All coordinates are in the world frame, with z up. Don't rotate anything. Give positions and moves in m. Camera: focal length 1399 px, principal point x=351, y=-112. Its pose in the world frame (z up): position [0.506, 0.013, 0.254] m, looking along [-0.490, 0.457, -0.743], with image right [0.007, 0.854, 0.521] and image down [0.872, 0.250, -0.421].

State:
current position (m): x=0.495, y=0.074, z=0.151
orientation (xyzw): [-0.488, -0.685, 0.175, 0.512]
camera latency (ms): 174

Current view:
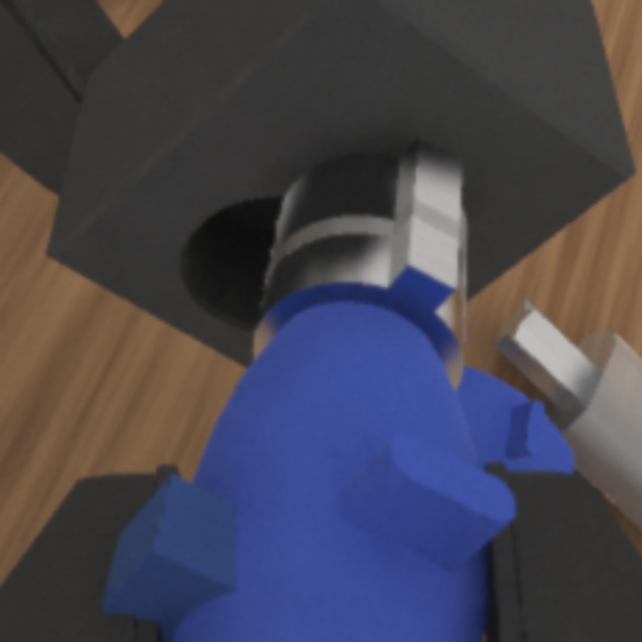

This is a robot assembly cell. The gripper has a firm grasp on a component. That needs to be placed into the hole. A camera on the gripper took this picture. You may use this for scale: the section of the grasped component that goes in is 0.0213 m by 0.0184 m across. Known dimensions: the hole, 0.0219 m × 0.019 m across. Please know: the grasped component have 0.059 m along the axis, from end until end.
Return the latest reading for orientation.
[-0.488, -0.685, 0.175, 0.512]
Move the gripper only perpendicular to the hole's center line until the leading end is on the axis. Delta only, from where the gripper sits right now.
x=0.005, y=-0.004, z=-0.012
